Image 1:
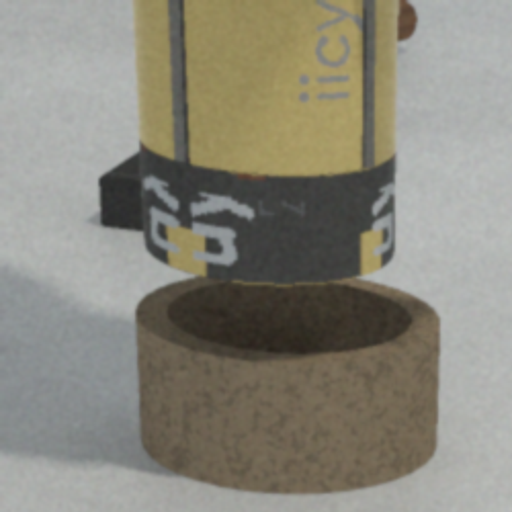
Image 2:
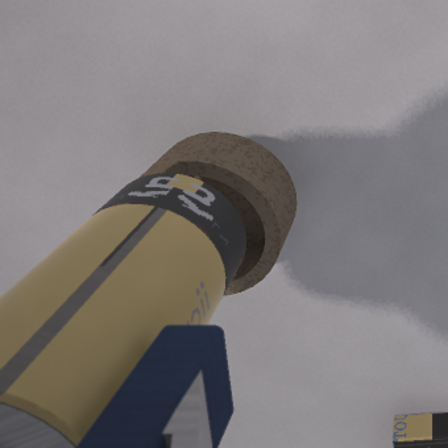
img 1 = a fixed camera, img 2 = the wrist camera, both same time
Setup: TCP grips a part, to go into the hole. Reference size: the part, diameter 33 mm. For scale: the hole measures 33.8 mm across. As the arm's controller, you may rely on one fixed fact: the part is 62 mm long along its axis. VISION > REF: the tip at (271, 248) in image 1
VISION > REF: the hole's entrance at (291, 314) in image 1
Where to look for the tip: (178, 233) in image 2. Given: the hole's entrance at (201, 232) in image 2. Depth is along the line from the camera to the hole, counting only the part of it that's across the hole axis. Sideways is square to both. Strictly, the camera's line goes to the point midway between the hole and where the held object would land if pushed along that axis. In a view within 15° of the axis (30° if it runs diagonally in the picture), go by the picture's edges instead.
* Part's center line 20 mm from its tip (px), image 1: (269, 102)
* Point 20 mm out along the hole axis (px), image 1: (290, 175)
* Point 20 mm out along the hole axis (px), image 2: (167, 280)
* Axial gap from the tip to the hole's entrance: 11.5 mm
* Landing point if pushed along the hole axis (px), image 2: (197, 209)
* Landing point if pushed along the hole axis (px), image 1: (272, 328)

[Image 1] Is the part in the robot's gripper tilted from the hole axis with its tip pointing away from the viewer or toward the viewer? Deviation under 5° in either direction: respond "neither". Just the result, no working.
neither

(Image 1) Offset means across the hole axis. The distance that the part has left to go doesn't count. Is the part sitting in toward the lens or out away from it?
in

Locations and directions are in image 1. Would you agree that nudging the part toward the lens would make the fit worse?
Yes

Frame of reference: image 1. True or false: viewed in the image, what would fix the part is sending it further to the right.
True

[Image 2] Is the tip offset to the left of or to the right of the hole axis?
Left

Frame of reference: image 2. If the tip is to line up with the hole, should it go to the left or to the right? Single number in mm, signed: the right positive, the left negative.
4.4
